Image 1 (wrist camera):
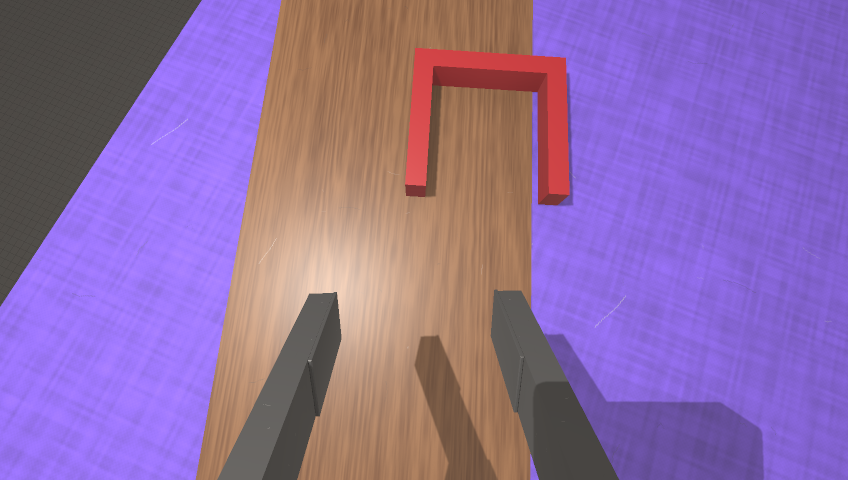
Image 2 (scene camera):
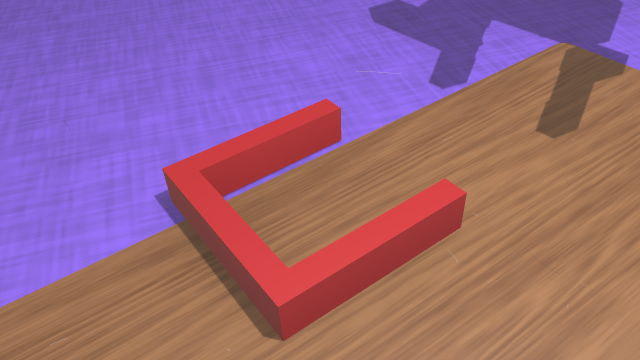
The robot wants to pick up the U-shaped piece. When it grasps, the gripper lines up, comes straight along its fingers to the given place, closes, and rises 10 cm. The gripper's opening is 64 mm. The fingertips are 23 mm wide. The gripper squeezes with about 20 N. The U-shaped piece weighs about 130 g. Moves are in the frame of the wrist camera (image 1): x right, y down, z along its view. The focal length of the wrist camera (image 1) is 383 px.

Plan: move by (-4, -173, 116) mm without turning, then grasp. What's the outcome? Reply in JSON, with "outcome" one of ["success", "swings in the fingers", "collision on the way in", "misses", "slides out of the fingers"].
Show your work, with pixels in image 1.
Open fingertips: (369, 43) and (458, 43)
Their height above the table: 63 mm
Way in: clear.
Between the pads: nothing. They close 36 mm short of it.
Answer: {"outcome": "misses"}

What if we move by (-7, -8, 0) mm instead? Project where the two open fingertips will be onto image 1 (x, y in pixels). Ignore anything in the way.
(322, 297) and (475, 295)
